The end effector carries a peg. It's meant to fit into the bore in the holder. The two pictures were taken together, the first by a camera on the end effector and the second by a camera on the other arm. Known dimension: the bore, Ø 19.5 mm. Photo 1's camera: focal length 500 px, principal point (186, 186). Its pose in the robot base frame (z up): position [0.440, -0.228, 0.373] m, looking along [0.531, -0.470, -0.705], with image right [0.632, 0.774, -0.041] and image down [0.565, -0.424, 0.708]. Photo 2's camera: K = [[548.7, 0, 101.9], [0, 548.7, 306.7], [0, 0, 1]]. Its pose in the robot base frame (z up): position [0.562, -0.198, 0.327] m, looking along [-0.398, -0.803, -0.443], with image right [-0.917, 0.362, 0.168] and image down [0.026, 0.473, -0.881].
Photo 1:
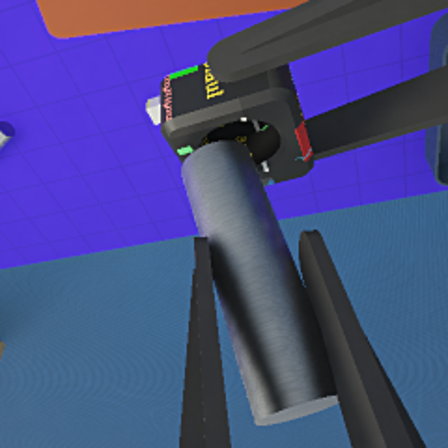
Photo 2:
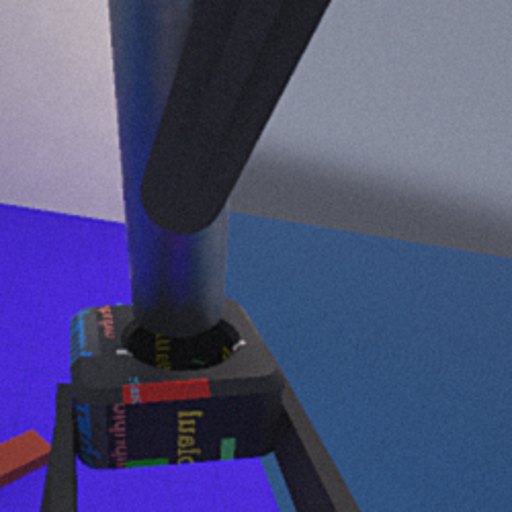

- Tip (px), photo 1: (215, 164)
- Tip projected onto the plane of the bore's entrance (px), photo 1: (214, 155)
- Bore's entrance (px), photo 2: (179, 337)
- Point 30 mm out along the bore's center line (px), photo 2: (183, 175)
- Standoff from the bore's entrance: 3 mm
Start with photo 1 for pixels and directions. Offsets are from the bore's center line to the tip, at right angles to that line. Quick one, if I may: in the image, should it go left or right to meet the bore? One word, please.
right
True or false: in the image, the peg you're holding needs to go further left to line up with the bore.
False
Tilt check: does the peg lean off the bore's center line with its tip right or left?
Left
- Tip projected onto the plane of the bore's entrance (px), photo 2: (177, 319)
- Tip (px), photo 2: (177, 306)
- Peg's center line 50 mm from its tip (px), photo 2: (173, 21)
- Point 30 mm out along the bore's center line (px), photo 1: (257, 261)
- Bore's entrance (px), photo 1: (241, 149)
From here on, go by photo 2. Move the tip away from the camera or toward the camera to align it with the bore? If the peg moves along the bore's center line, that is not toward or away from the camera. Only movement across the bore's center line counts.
Toward
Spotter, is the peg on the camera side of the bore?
No
